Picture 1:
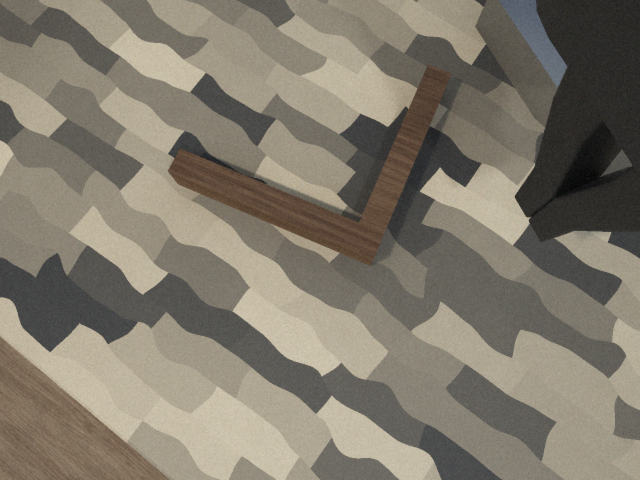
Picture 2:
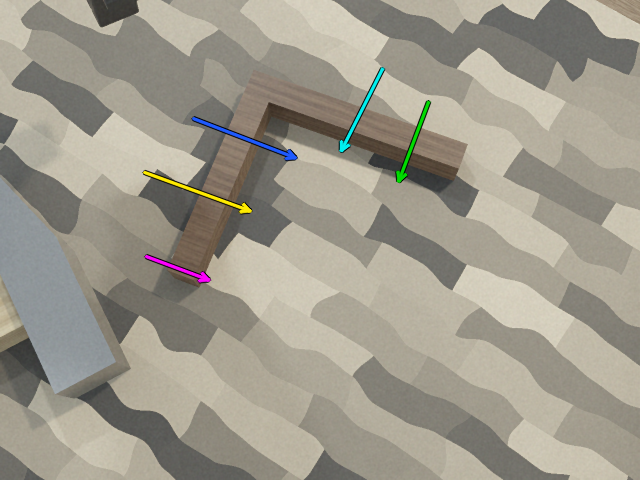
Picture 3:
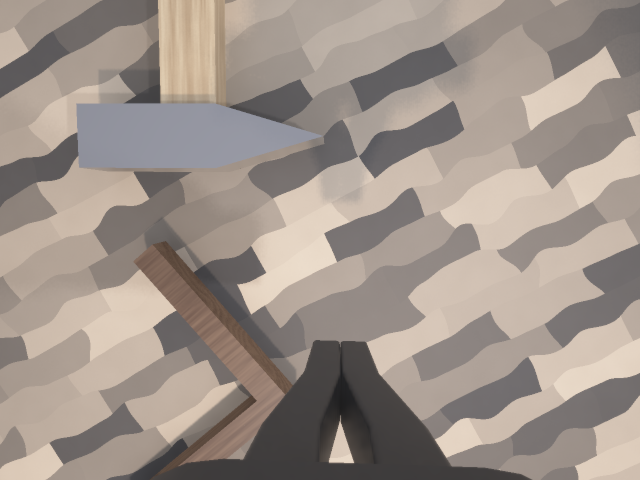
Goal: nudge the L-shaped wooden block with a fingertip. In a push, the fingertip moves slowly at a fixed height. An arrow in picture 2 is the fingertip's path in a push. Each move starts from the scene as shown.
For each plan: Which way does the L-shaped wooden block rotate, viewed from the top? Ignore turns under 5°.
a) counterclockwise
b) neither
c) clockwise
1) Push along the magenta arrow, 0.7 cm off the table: a
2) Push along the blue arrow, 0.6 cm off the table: b
